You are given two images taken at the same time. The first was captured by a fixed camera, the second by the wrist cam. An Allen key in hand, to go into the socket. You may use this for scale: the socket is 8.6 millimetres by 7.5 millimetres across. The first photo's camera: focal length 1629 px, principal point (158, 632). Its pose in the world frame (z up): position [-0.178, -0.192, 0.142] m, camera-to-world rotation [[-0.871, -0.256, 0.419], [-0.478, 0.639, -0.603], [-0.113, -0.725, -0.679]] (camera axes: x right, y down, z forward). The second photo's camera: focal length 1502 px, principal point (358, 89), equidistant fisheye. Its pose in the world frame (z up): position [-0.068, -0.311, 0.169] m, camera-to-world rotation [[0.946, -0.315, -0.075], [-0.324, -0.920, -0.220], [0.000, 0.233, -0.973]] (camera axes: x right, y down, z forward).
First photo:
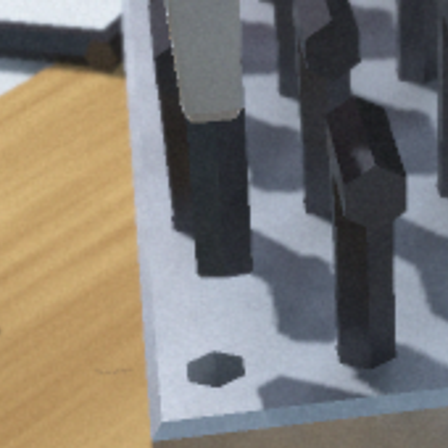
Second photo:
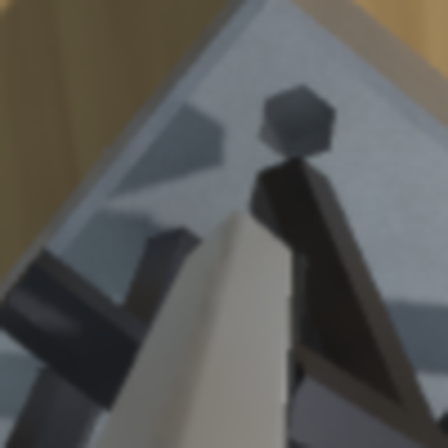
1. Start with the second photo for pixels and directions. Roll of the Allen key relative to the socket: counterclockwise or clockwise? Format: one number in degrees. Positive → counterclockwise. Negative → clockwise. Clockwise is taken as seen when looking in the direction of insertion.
-3
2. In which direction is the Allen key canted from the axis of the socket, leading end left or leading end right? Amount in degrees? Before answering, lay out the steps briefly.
Leading end at (287, 189)
30 mm back along its center line: (367, 394)
If it were straight, that would be at (269, 309)
The difference has a component of 112.2 px right
At about 13.18 px/mm, that's 112.2 / 13.18 = 8.5 mm
Its back end leans asin(8.5 / 30) = 16° that way, so its leading end points left
=> Left, 16 degrees
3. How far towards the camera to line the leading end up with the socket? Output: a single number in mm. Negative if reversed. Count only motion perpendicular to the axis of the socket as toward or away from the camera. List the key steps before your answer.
The second photo: leading end at (287, 189), socket at (297, 124)
The first photo: leading end at (225, 273), socket at (215, 369)
Let g be the gap along the axis, d the offset away from the second photo's camera, and s the offset to the right in the second photo
s ≈ 0.0 mm
In the second photo it looks 6.2 mm out along the axis: 0.26 g + 0.97 d = 6.2
In the first photo it looks 11.7 mm out along the axis: 0.83 g + 0.29 d + 0.48 s = 11.7
Solving: g = 13.1 mm, d = 2.9 mm
=> +2.9
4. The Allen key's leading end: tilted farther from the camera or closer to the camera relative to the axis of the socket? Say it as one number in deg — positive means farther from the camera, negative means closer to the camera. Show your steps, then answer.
Leading end at (287, 189)
30 mm back along its center line: (367, 394)
If it were straight, that would be at (269, 309)
The difference has a component of 80.1 px farther from the camera
At about 12.04 px/mm, that's 80.1 / 12.04 = 6.7 mm
Its back end leans asin(6.7 / 30) = 13° that way, so its leading end points closer to the camera
=> -13
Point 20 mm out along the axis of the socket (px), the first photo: (200, 232)
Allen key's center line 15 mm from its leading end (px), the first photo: (217, 149)
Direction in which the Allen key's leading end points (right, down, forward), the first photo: [0.08, 0.92, 0.37]
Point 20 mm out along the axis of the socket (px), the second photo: (288, 182)
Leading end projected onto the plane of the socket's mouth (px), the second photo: (293, 151)
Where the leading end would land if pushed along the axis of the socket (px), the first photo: (233, 360)
